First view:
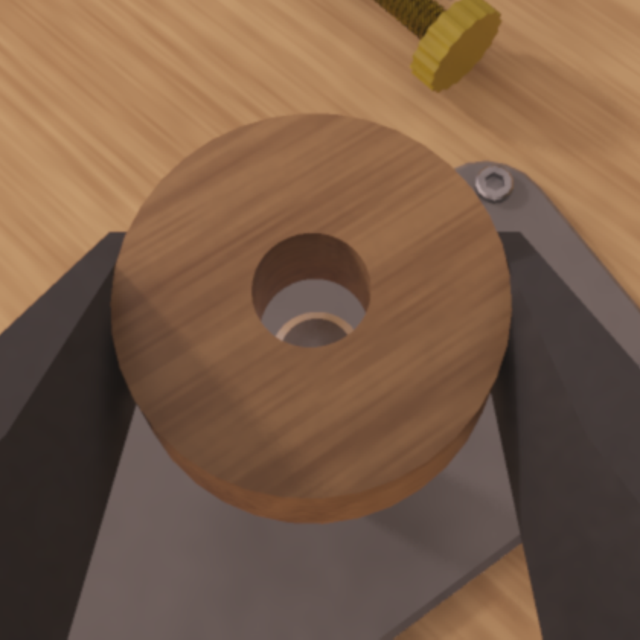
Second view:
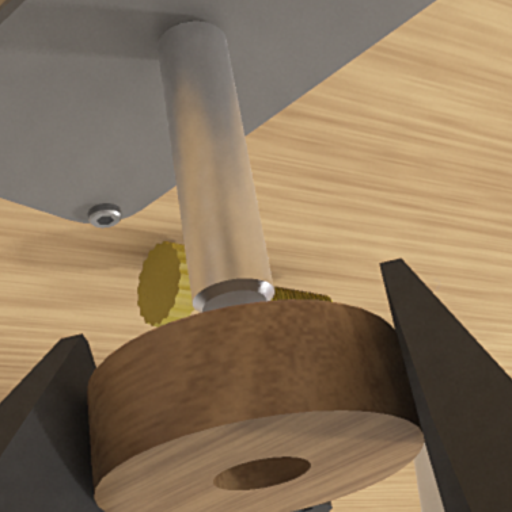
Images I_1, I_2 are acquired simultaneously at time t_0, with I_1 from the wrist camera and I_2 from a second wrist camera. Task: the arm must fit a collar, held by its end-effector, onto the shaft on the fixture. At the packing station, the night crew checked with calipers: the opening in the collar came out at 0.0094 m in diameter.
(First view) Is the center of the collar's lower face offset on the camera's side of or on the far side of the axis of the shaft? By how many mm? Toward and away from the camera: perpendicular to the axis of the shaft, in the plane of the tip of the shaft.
camera's side, 0.2 mm
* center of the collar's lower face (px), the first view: (314, 331)
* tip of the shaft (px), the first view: (316, 354)
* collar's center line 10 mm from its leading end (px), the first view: (311, 290)
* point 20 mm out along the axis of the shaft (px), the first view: (310, 275)
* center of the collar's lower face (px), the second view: (245, 370)
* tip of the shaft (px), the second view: (234, 305)
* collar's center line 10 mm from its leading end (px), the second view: (261, 469)
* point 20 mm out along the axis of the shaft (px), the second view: (266, 498)
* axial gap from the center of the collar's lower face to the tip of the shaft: 7.3 mm
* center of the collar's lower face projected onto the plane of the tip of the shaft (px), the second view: (234, 305)
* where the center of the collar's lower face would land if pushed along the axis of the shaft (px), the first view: (316, 356)
